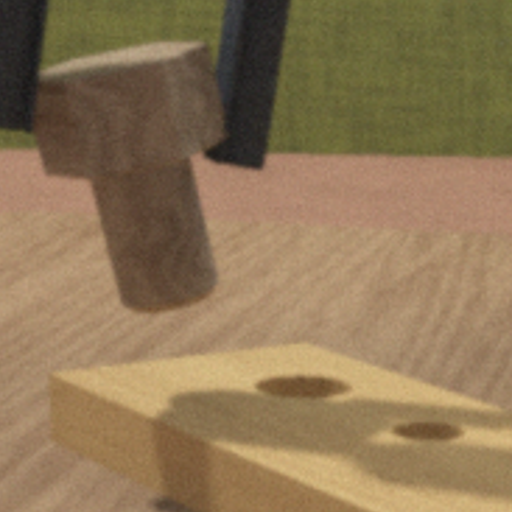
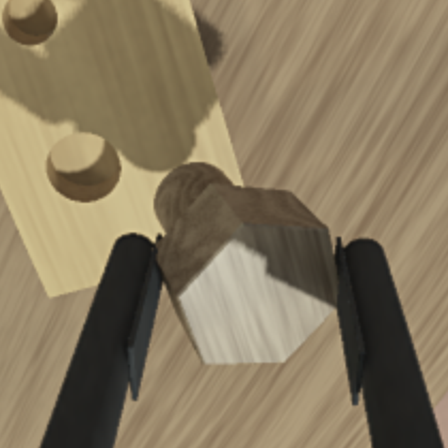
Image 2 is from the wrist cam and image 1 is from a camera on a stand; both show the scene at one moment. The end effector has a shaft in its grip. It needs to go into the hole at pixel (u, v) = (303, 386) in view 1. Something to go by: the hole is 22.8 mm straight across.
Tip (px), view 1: [172, 300]
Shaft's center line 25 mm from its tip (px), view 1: [145, 189]
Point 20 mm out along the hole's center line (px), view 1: [304, 300]
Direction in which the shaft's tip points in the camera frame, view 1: [0.18, 0.90, 0.40]
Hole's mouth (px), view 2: [83, 168]
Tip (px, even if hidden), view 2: [191, 196]
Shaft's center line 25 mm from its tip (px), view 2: [221, 239]
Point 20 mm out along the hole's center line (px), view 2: [79, 197]
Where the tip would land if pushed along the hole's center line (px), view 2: [185, 166]
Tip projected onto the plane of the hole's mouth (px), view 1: [173, 393]

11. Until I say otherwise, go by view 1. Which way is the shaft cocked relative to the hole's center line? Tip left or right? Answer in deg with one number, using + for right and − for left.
13

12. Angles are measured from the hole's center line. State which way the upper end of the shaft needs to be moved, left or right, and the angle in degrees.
Right, 13 degrees

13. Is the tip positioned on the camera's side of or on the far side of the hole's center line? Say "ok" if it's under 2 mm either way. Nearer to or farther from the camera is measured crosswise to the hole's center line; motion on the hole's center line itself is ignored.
Camera's side

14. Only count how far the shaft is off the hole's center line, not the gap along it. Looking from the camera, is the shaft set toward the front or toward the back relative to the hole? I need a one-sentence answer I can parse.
It is set toward the front.

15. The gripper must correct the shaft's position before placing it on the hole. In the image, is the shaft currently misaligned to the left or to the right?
To the left

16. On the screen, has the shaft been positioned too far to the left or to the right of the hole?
It has been positioned too far to the left.

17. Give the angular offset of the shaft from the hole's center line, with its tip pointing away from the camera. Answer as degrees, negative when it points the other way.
3

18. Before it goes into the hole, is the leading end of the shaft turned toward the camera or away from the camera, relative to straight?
away

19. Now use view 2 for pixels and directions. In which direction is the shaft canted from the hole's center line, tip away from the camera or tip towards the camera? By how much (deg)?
0°
